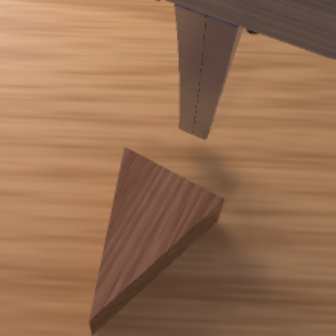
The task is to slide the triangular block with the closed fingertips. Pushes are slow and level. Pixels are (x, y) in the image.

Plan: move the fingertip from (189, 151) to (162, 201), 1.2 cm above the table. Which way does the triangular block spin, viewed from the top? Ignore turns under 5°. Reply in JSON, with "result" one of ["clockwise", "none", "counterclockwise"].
{"result": "none"}
